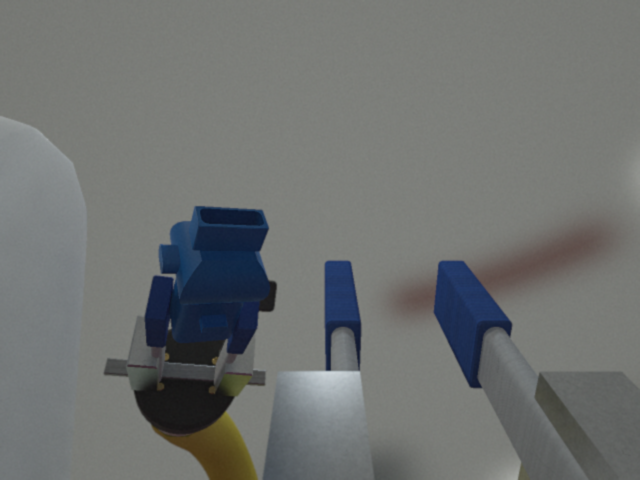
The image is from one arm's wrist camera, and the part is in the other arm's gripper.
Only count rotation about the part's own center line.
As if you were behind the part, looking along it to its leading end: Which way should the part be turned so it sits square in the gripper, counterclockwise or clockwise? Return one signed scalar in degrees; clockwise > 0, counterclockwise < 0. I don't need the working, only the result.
-15
